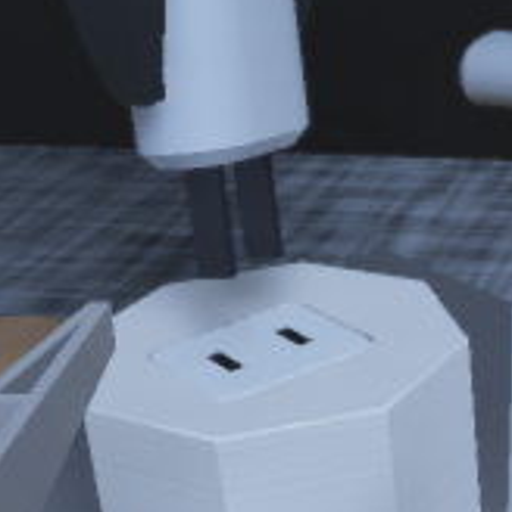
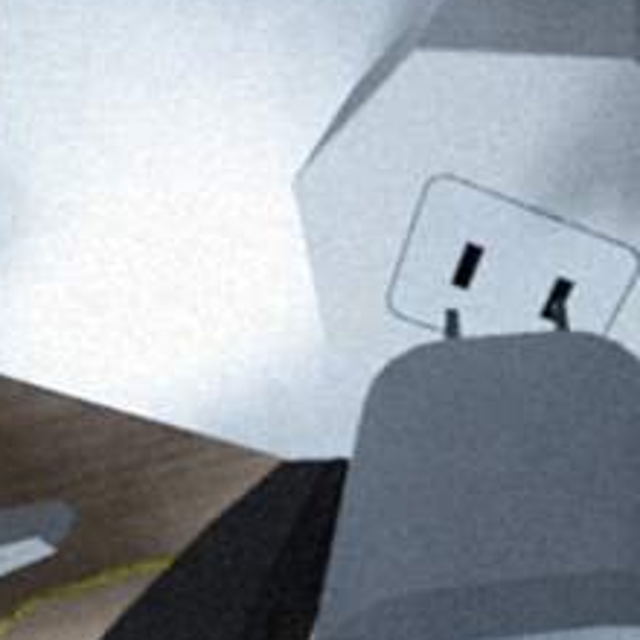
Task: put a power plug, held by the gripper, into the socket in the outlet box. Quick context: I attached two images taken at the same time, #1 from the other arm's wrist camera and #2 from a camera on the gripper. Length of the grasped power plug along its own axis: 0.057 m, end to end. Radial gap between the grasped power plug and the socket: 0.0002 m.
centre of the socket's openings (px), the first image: (259, 348)
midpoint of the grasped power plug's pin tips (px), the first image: (242, 268)
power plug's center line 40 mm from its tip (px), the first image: (208, 9)
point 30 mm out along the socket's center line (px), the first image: (237, 167)
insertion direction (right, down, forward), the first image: [0.06, 0.94, 0.35]
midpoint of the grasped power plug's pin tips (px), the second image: (508, 325)
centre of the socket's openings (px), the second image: (512, 283)
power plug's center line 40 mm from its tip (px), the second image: (519, 547)
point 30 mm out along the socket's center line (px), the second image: (482, 433)
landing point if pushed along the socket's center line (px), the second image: (519, 269)
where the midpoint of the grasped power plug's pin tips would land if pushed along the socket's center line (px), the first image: (251, 344)
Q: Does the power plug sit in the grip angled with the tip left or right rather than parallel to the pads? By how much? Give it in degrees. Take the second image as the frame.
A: left, 8°
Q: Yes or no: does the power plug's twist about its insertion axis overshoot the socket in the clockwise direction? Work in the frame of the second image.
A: No
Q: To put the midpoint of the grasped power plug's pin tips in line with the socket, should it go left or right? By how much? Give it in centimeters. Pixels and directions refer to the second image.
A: left, 0.05 cm
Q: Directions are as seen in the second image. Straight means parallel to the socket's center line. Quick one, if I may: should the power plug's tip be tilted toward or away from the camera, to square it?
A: Toward
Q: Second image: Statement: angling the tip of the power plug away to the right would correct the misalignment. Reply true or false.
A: true
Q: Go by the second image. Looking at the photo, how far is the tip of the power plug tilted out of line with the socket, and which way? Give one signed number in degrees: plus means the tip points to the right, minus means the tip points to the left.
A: -6°
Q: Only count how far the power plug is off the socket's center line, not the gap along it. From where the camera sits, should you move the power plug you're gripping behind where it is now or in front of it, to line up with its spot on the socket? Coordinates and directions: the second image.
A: Behind
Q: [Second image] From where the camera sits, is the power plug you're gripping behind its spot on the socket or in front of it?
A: In front
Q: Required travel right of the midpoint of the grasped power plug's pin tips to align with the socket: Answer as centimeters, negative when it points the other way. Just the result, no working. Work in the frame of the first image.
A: 0.12
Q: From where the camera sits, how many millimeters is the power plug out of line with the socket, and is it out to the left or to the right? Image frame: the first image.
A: 1.2 mm, to the left
